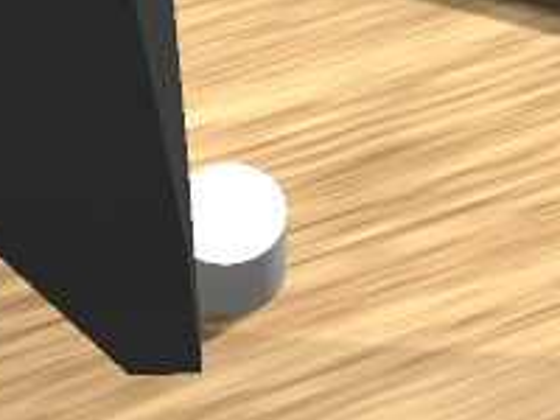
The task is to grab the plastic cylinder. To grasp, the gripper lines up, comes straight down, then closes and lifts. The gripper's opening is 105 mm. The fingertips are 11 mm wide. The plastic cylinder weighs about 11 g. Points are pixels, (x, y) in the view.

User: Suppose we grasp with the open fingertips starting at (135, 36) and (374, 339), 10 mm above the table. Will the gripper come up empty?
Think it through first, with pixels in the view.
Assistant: Way in: clear.
The fingers overlap it by 14 mm from their tips.
They only catch its edge, so the first finger pushes it aside.
Answer: Yes
